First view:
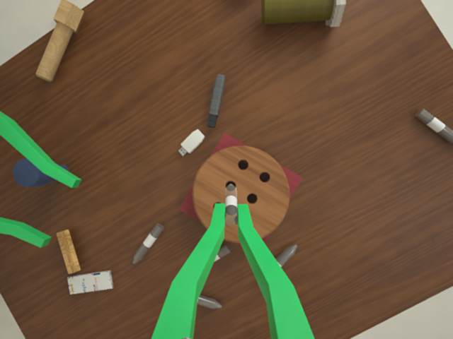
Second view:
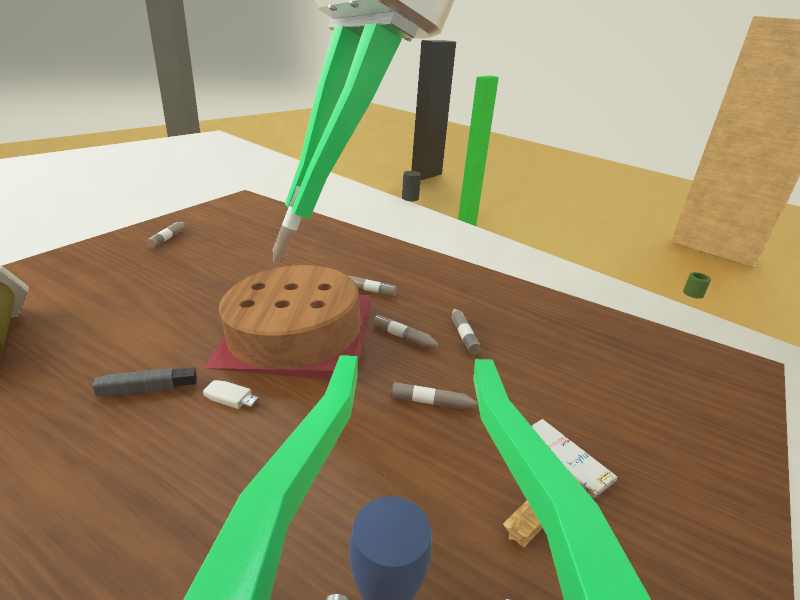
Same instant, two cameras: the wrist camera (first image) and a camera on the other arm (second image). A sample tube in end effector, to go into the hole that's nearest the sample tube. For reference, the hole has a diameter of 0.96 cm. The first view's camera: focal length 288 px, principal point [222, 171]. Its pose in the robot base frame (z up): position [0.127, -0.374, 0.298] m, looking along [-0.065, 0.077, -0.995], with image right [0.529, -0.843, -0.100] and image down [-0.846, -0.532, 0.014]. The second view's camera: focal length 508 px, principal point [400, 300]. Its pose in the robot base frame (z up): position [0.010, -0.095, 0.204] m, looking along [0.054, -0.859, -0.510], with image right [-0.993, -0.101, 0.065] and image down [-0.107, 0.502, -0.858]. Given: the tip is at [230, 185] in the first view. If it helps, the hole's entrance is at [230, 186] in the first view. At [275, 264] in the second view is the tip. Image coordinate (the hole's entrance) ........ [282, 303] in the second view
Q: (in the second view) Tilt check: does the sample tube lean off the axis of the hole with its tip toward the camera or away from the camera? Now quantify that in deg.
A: Toward, 8 degrees

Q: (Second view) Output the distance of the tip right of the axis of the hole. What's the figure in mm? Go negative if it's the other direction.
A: -0.5

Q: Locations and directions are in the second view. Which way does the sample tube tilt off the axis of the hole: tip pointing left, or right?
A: Left

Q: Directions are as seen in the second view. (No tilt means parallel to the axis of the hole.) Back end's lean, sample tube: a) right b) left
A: a
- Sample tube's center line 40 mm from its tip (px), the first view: [231, 212]
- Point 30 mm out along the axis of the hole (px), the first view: [229, 185]
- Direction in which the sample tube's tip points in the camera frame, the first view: [0.02, -0.43, 0.90]
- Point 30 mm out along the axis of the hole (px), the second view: [275, 261]
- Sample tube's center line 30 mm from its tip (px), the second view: [292, 219]
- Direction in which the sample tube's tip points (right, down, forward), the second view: [-0.40, 0.88, 0.24]
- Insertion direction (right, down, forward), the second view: [0.03, 0.86, 0.51]
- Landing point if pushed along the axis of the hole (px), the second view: [281, 303]
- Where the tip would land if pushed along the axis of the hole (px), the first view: [231, 185]

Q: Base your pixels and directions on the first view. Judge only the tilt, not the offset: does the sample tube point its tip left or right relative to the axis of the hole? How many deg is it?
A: Left, 1 degree

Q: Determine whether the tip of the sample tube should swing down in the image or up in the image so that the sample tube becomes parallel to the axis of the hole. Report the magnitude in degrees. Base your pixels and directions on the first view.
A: Down, 29 degrees

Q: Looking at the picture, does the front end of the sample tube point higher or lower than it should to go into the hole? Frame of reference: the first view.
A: higher
